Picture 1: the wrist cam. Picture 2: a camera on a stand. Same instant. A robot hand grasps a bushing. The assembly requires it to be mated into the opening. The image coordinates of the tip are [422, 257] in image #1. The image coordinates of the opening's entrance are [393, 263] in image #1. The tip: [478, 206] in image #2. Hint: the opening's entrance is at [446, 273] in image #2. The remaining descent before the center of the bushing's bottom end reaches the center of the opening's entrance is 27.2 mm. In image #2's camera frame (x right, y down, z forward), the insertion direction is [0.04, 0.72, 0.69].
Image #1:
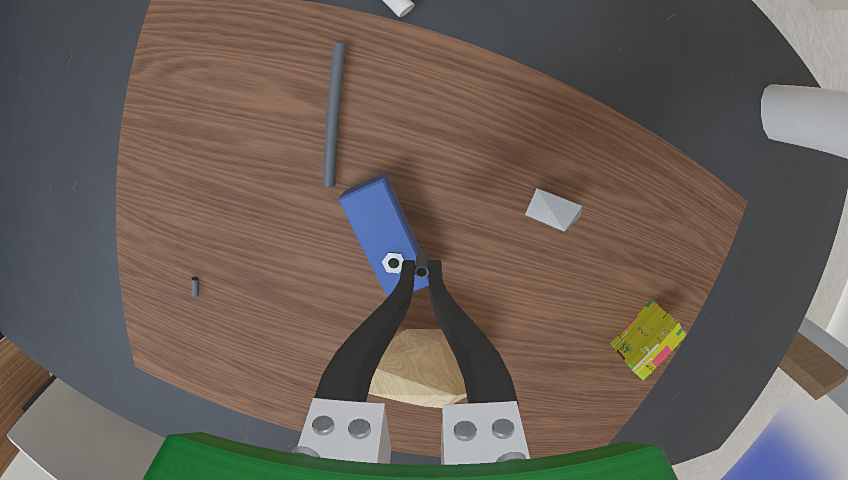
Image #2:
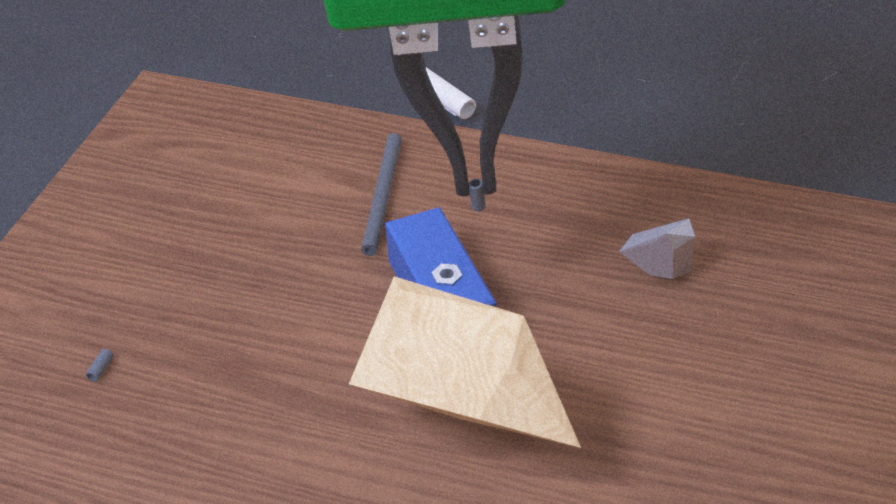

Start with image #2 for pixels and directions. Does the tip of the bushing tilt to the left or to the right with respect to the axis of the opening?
Right
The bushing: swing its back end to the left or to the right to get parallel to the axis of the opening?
Right
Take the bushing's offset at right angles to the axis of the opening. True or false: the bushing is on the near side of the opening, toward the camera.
False
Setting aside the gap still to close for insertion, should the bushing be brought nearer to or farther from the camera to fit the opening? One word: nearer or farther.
nearer
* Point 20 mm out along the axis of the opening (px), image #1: [392, 278]
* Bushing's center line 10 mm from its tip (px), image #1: [422, 267]
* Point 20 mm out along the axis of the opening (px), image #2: [445, 241]
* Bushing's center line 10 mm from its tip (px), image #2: [476, 190]
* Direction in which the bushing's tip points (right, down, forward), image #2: [0.11, 0.67, 0.74]
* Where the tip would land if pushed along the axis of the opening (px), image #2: [480, 251]
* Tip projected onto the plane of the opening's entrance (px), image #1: [419, 239]
